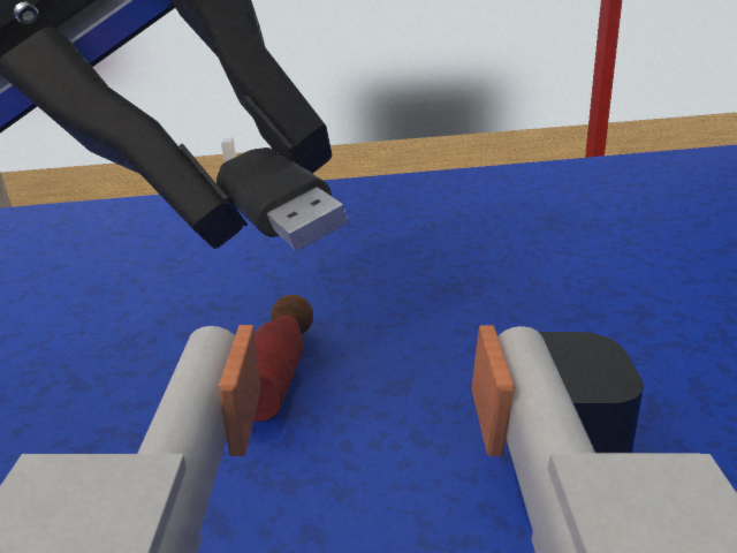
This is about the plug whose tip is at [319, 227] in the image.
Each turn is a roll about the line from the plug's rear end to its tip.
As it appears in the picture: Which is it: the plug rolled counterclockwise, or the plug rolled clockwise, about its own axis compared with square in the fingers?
Clockwise

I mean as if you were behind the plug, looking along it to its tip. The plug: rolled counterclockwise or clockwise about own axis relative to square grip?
Counterclockwise
